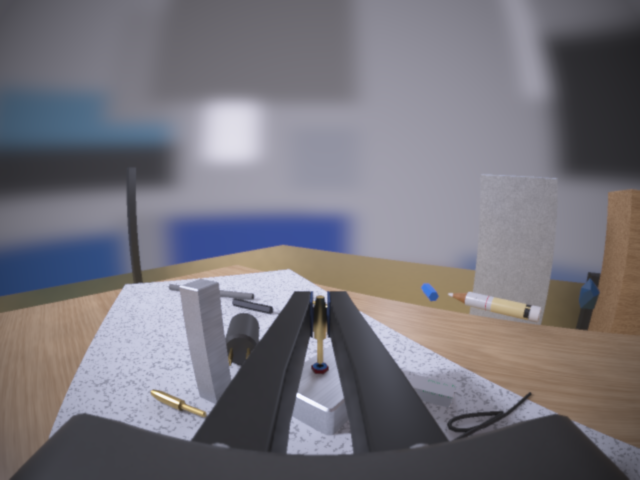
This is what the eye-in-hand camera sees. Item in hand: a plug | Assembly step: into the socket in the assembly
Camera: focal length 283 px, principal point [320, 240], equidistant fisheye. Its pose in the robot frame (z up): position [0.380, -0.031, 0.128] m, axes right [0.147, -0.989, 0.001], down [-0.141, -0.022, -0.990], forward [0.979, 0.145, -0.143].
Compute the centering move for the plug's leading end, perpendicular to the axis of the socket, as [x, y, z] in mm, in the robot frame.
[-0.8, -0.1, 0.0]
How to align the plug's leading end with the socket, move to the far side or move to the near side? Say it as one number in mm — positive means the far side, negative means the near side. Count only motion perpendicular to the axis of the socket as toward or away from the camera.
-0.8
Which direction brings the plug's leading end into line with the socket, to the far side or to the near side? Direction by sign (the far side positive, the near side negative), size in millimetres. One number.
-0.8
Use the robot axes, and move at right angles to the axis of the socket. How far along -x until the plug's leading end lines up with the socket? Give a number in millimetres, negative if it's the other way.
0.8
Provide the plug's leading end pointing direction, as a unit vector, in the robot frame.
[0.00, 0.00, -1.00]
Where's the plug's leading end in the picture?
[320, 362]
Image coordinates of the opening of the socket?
[320, 365]
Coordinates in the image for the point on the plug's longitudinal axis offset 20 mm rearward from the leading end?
[320, 334]
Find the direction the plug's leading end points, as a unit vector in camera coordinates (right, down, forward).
[0.00, 0.99, 0.14]
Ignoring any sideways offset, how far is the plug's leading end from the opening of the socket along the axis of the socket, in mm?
2.1 mm
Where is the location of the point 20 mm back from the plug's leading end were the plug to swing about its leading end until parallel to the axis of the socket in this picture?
[320, 334]
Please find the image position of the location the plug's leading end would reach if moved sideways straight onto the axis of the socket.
[320, 363]
